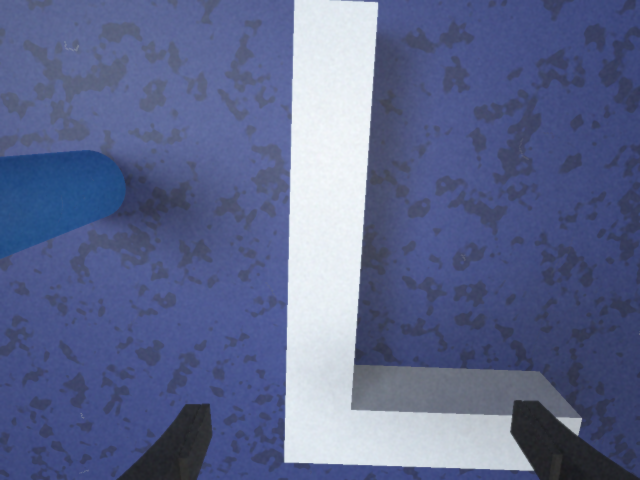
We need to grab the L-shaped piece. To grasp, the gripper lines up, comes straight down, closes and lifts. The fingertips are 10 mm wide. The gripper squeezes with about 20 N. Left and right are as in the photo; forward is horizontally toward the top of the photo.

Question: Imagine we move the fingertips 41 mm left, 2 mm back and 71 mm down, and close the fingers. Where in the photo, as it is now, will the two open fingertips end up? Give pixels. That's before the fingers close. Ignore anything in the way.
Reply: (157, 313) and (342, 311)

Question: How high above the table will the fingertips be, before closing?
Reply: 9 mm

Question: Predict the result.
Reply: A finger hits the L-shaped piece on the way in.

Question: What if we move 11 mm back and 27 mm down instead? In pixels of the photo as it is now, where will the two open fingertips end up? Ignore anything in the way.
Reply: (233, 392) and (472, 390)

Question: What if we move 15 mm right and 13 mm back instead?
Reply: (269, 459) and (562, 456)
